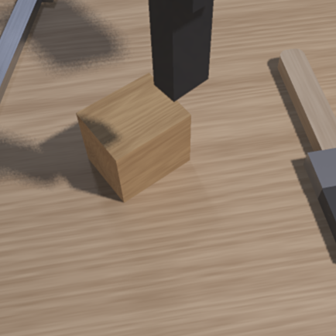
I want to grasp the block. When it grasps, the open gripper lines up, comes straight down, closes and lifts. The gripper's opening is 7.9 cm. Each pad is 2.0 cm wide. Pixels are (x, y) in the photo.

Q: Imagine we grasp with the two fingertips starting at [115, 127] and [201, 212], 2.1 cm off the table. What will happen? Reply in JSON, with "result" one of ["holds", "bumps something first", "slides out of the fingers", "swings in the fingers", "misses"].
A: {"result": "bumps something first"}
